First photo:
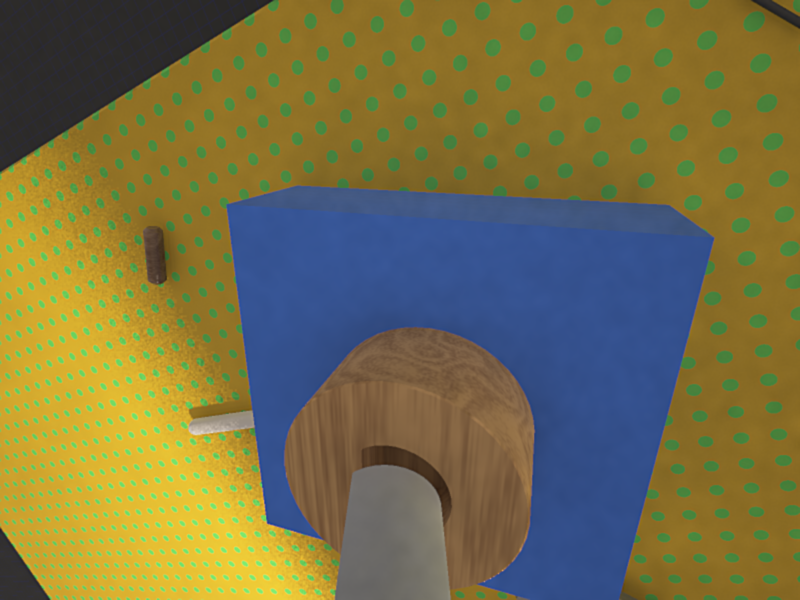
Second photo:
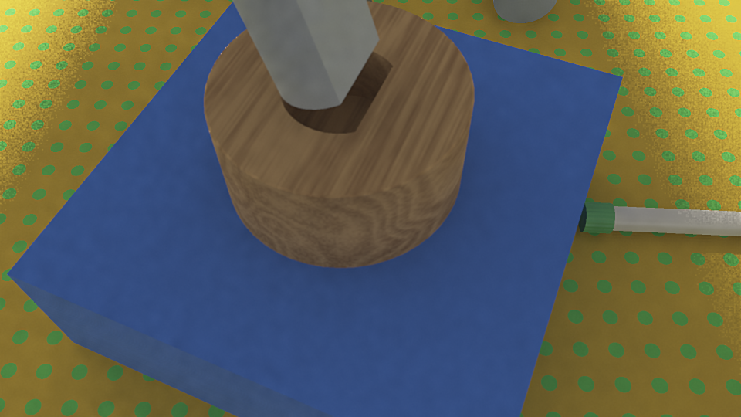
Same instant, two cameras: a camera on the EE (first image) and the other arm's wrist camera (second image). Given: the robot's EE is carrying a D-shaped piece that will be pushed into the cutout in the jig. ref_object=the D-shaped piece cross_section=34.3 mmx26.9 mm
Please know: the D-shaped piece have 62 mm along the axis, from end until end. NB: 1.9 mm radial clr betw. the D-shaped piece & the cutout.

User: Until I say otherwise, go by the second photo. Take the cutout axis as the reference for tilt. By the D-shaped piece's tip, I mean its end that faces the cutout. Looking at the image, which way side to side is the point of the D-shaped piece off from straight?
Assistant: Right
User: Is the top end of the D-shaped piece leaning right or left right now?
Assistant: Left
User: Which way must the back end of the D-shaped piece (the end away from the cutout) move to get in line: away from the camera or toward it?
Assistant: Toward it
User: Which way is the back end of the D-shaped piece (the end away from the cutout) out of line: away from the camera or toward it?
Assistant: Away from the camera
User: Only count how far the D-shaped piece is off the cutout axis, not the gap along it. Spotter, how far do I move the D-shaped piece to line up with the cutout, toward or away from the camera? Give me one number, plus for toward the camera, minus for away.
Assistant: -3.3 mm
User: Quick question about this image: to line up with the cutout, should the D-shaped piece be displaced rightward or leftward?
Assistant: It should be displaced rightward.
